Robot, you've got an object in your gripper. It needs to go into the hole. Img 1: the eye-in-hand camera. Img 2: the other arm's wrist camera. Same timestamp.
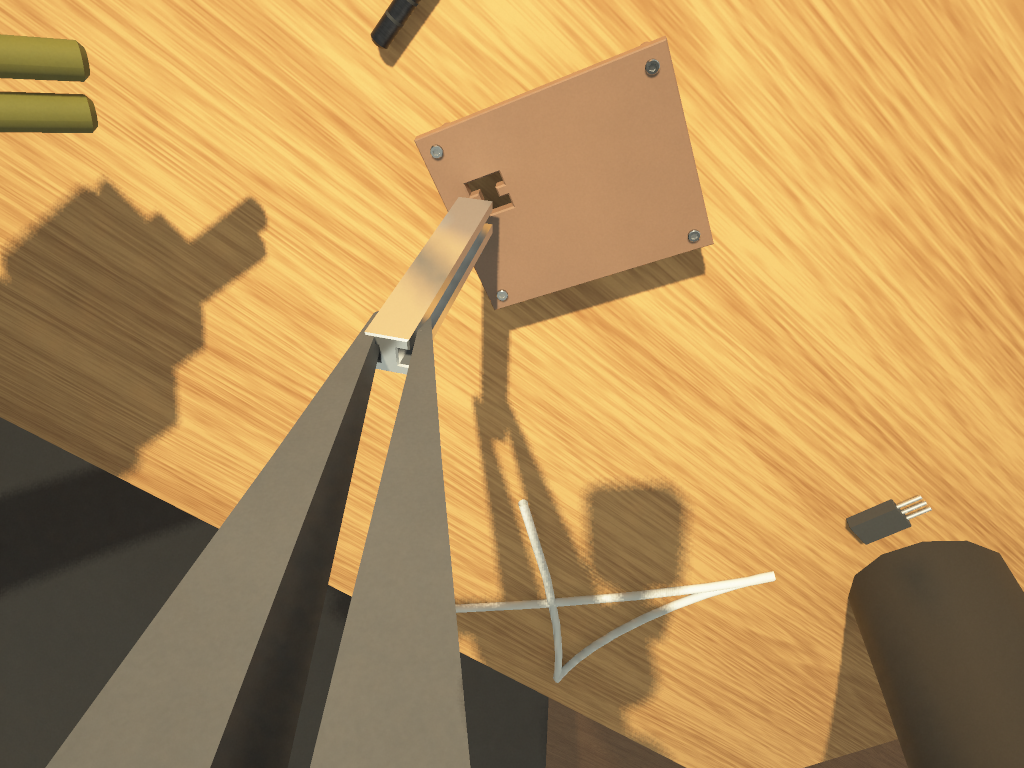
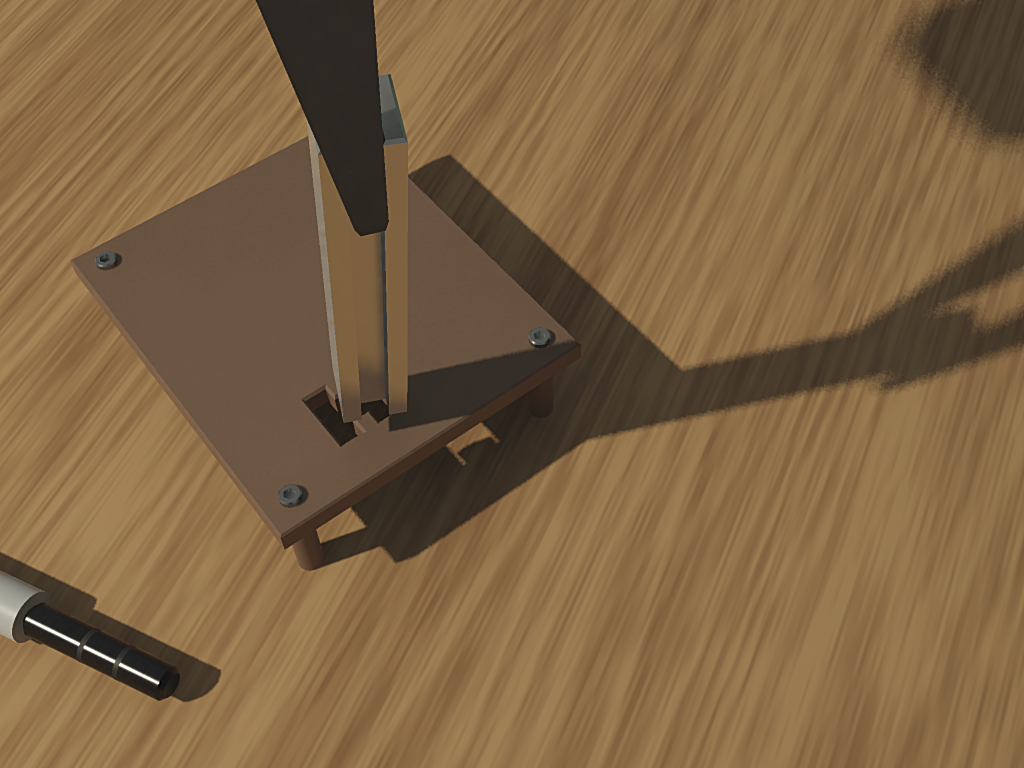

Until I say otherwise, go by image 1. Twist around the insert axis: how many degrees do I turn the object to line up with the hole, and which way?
24°, counterclockwise
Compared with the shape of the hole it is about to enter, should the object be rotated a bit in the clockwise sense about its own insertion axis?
No
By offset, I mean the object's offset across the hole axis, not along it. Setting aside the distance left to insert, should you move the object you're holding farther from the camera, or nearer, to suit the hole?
Nearer
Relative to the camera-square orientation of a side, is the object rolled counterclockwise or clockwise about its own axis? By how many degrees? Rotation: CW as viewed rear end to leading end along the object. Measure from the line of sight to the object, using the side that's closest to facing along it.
Counterclockwise, 29°
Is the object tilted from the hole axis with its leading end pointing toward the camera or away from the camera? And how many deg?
Toward, 6°
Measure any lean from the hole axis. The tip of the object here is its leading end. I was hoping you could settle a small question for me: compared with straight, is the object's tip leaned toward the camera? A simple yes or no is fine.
Yes
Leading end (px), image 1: (476,214)
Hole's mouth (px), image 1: (488,195)
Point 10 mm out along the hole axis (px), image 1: (485,208)
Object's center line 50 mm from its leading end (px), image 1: (422,299)
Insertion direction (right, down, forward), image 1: [0.09, -0.61, 0.79]
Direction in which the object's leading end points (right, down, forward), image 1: [0.24, -0.64, 0.73]
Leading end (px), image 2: (369,390)
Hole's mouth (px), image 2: (351,403)
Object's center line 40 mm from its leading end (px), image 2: (362,263)
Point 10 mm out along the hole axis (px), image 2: (344,370)
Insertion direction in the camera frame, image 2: [0.03, 0.58, 0.81]
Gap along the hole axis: 7.2 mm
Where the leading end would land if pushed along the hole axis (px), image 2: (374,413)
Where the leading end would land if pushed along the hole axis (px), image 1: (479,205)
